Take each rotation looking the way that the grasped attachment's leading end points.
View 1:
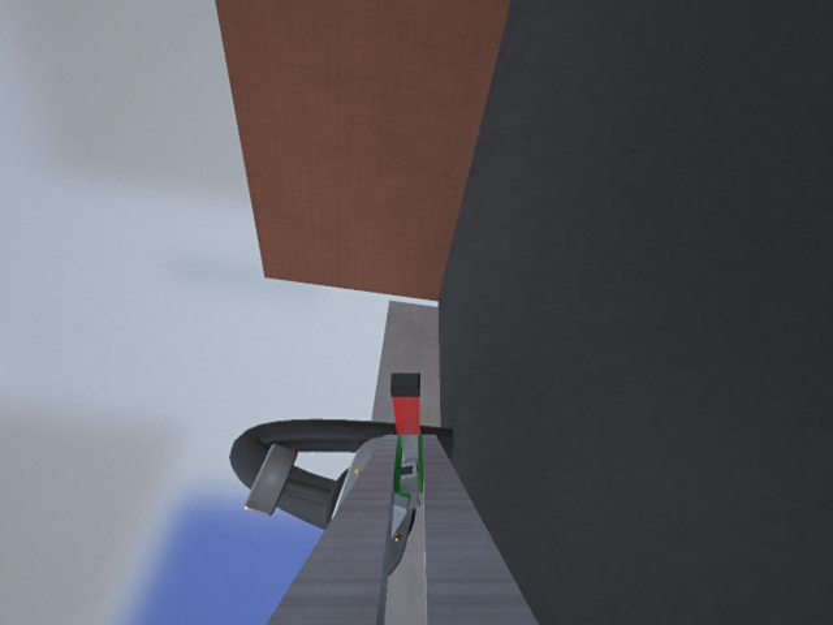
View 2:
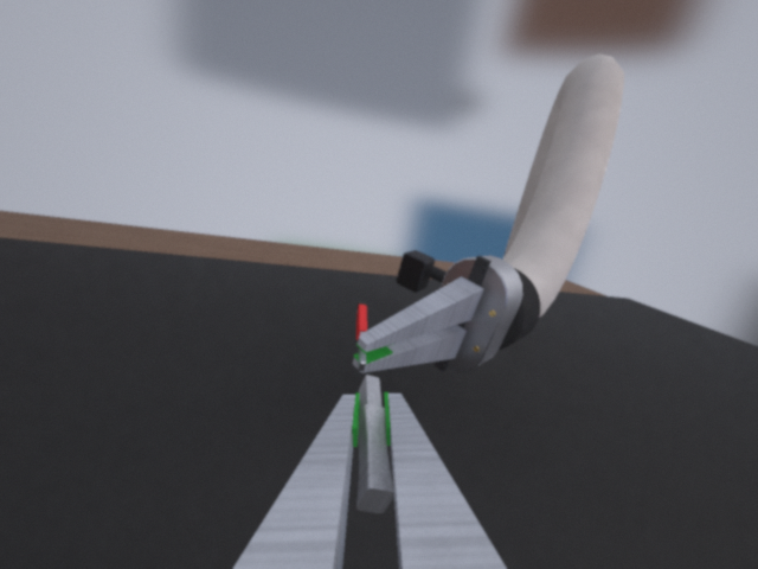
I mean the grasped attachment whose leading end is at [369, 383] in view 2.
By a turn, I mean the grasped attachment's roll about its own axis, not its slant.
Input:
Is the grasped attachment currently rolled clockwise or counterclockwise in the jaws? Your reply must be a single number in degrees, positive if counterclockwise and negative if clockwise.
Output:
-23
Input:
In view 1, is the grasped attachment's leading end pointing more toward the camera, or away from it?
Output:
Toward
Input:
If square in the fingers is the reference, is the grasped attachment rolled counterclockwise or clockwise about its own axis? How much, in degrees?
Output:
Clockwise, 23 deg
